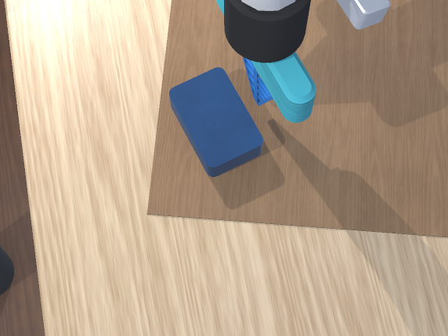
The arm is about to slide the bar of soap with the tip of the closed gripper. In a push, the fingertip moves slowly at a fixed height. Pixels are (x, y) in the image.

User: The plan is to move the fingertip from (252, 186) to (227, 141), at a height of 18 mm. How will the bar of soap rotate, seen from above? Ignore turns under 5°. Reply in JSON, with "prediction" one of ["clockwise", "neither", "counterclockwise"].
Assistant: {"prediction": "neither"}
